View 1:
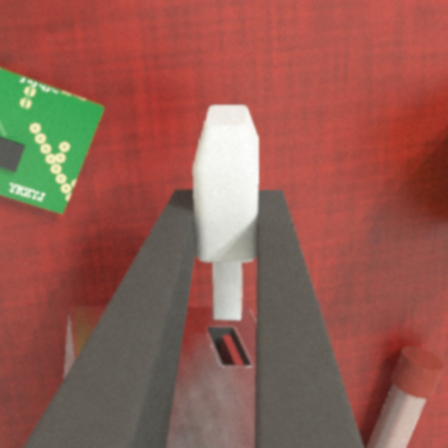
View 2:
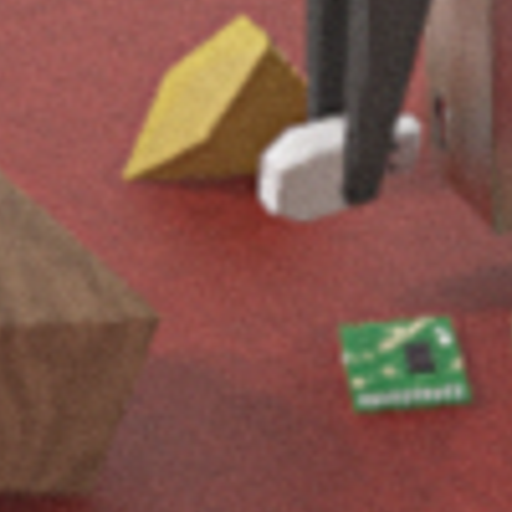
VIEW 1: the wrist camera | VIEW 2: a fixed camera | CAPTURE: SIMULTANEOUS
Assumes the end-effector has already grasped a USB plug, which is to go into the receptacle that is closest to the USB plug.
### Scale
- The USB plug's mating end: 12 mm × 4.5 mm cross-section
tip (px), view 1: (228, 302)
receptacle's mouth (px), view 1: (228, 345)
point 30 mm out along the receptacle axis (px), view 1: (254, 179)
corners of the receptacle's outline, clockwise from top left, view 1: (206, 327), (233, 327), (251, 365), (222, 366)
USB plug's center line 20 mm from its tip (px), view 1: (227, 193)
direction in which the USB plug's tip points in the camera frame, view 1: [0.01, 0.91, 0.40]
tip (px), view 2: (412, 143)
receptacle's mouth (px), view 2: (441, 122)
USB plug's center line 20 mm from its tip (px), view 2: (327, 167)
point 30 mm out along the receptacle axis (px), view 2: (303, 150)
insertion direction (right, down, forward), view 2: [0.86, -0.22, 0.46]
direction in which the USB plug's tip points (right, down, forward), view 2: [0.77, -0.28, 0.57]
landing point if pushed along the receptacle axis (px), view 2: (441, 137)
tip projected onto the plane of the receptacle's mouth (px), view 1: (223, 335)

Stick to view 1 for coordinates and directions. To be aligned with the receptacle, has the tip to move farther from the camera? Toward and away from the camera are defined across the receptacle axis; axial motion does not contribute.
no

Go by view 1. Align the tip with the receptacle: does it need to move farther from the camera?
no

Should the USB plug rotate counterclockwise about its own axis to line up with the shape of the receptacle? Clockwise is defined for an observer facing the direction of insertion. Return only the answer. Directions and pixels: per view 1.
yes

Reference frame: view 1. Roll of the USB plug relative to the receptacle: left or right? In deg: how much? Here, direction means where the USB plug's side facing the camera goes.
16° left

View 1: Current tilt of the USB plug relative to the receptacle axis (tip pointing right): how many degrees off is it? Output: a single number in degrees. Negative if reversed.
8

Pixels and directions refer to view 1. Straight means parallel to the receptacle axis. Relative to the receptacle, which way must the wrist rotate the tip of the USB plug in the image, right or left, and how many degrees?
Left, 8 degrees

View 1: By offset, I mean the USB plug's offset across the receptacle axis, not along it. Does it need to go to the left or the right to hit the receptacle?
right

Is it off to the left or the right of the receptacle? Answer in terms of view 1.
left

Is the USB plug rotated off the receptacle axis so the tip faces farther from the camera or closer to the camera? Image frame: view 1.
farther

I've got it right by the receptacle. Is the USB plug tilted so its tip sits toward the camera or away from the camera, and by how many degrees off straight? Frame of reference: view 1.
Tip away from the camera, 3°

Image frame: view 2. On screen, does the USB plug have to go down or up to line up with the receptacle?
Up

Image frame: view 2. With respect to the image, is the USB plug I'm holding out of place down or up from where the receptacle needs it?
down

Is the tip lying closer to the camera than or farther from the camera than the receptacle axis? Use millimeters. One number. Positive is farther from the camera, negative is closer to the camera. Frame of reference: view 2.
1.6

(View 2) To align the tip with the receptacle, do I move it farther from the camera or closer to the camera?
closer
